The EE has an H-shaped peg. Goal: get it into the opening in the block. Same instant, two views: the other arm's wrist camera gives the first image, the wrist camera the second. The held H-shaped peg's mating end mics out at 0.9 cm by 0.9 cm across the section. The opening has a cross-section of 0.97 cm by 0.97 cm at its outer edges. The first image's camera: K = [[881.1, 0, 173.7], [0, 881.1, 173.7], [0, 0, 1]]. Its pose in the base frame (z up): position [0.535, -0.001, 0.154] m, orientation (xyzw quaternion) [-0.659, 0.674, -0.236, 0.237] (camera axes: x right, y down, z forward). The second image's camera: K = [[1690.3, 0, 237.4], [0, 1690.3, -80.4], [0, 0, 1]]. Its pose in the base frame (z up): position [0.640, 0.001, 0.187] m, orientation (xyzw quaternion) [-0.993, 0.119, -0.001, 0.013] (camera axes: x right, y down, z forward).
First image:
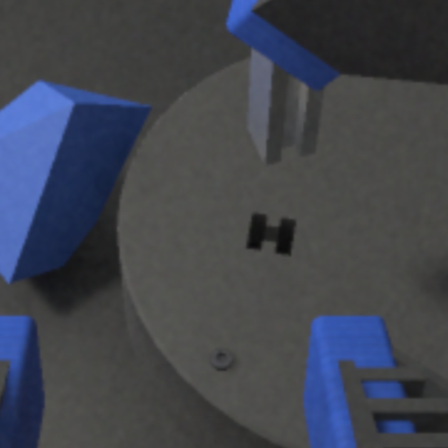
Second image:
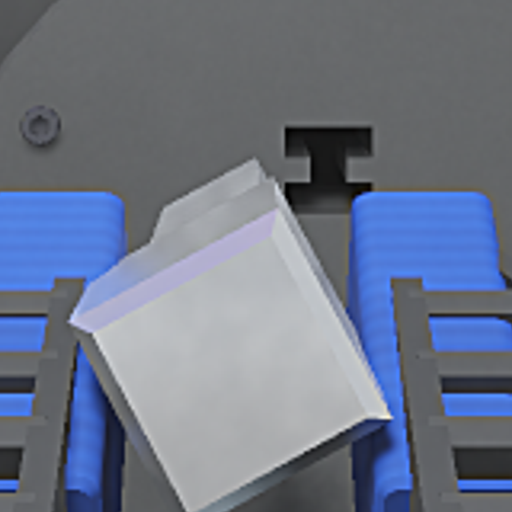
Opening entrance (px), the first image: (271, 233)
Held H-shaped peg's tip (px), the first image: (280, 143)
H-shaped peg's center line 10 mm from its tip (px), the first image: (284, 102)
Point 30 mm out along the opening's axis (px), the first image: (283, 142)
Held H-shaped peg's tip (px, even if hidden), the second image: (234, 227)
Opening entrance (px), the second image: (328, 170)
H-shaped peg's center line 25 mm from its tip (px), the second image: (233, 273)
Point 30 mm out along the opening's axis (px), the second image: (345, 209)
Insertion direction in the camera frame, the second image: [0.00, 0.03, 1.00]
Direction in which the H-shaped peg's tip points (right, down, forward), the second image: [0.00, 0.05, 1.00]
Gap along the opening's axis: 41.5 mm
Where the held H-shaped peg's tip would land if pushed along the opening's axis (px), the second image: (235, 170)
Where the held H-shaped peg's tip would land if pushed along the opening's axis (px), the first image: (263, 273)
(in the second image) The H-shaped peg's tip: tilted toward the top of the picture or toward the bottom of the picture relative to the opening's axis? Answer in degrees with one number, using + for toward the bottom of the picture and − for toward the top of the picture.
1.4
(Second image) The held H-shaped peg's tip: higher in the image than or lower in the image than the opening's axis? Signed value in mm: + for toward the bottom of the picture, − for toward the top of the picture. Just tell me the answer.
0.0
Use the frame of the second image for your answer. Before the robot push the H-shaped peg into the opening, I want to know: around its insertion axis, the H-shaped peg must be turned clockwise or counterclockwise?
Clockwise
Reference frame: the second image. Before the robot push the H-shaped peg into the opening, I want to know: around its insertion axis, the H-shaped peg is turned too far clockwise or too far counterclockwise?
Too far counterclockwise
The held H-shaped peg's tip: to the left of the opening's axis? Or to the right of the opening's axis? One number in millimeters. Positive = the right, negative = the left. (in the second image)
-10.4
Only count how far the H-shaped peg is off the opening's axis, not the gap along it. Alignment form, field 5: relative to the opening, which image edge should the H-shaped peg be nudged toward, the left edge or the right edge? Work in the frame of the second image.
Right edge
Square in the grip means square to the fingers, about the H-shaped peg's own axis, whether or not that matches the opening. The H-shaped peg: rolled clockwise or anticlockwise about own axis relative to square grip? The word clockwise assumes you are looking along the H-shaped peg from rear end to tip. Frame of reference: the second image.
Anticlockwise
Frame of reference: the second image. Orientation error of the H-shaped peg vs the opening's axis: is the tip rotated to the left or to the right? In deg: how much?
0.1° right
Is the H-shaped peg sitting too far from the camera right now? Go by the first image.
No
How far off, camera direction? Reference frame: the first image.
10.4 mm too close to the camera.
